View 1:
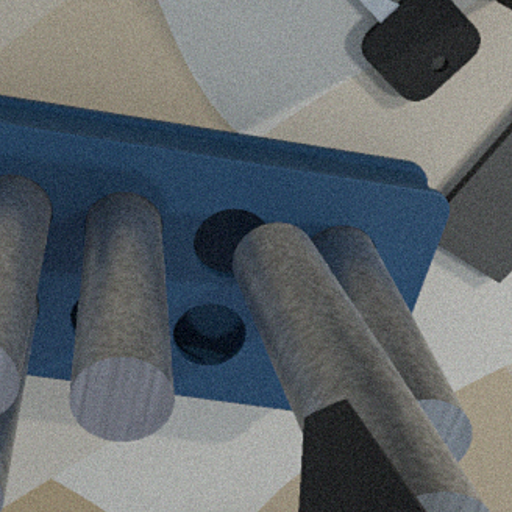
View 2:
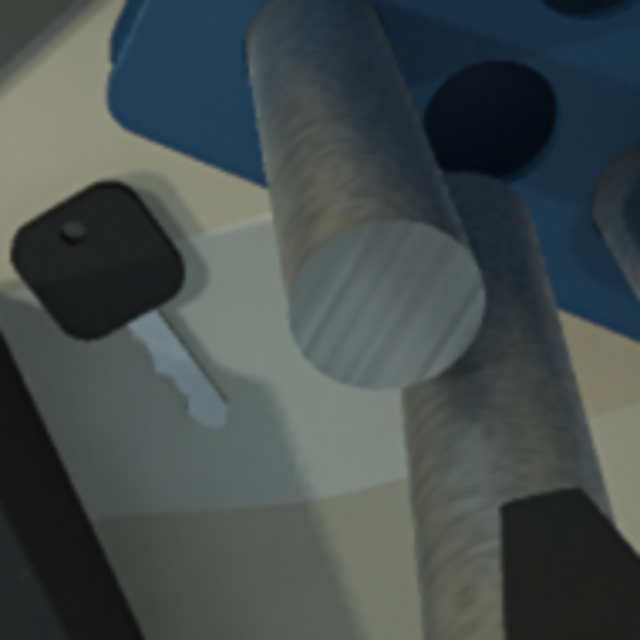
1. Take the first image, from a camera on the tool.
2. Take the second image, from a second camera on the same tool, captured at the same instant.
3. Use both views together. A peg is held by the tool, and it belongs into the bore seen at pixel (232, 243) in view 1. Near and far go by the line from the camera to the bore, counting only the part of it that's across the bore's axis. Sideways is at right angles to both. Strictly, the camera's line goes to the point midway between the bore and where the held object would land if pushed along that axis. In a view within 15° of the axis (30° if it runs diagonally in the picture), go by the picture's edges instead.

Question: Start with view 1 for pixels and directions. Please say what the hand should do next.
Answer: Swing the peg's back end 5.3 degrees to the left, pivoting on its leading end. Shift the peg 8.0 mm to the left and 5.1 mm away from the viewer. Then guide it straight in.
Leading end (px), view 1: (273, 261)
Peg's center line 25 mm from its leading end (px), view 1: (304, 318)
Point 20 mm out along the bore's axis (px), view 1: (241, 285)
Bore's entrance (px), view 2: (491, 125)
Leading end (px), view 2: (459, 238)
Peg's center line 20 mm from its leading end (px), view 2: (475, 324)
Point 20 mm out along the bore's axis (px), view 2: (524, 190)
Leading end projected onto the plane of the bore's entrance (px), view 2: (430, 162)
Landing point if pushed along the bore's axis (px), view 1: (259, 216)
